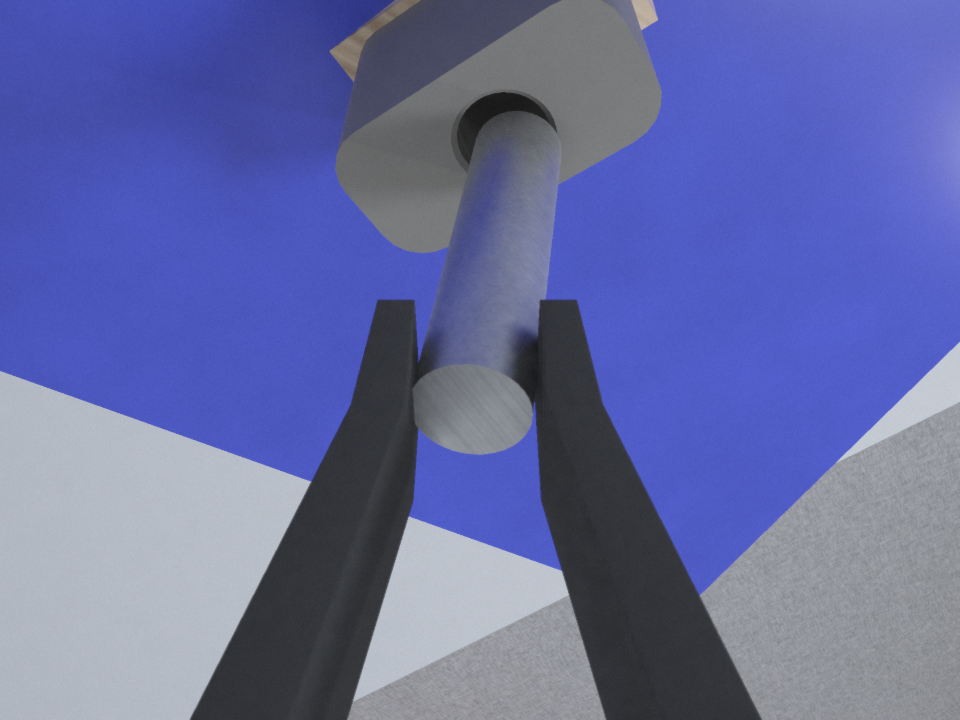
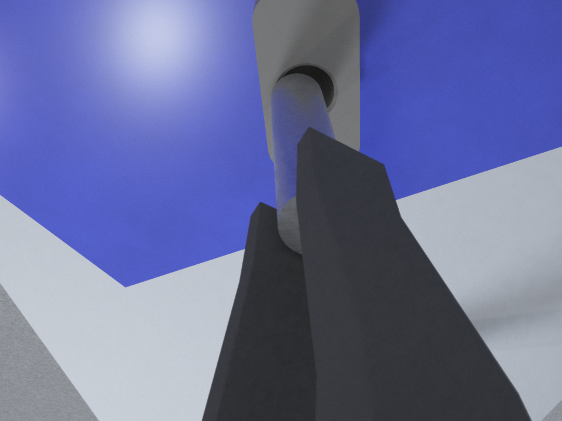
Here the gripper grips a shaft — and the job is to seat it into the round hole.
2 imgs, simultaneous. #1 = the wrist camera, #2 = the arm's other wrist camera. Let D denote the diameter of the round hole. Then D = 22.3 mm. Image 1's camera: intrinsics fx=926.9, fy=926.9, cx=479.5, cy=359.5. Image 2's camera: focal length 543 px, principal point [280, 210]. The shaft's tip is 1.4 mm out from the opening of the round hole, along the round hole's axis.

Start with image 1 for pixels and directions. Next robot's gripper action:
Tilt the shaft's back end 6.8° to the right, pivoting on its tip. Move the shaft 3.1 mm to the left and 2.7 mm toward the viewer. Then guide it straight in.

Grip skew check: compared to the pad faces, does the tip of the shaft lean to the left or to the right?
Right
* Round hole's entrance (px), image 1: [504, 139]
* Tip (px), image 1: [518, 151]
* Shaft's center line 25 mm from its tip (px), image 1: [507, 207]
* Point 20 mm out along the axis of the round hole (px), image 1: [505, 183]
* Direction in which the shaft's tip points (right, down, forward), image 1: [0.12, -0.65, 0.75]
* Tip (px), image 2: [296, 99]
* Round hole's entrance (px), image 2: [306, 93]
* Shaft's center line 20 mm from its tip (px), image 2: [299, 119]
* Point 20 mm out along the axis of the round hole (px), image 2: [306, 118]
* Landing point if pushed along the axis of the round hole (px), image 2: [296, 97]
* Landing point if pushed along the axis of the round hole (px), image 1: [517, 148]

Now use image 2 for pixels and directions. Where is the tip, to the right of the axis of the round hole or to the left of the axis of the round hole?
Left

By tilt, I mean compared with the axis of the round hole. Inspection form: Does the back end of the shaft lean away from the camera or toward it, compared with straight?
The back end leans 5.8° toward the camera.
